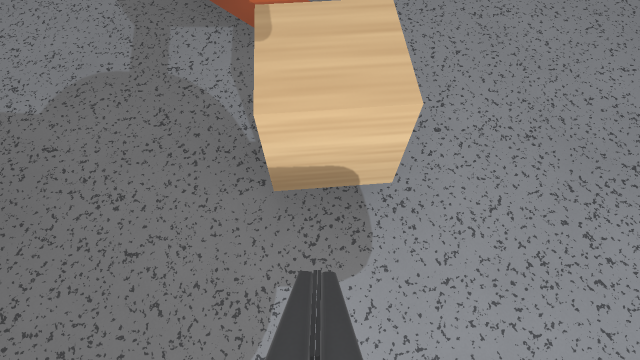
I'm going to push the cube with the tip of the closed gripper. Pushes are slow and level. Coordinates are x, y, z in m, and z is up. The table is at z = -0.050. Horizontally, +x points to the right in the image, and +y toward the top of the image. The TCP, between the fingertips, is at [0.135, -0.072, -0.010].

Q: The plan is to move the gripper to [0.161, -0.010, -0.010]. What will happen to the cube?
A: It slides, and turns counterclockwise by about 20° (seen from above).

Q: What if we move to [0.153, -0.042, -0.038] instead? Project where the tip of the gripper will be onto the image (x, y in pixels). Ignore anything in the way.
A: [364, 217]

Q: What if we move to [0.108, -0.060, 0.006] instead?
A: [207, 217]
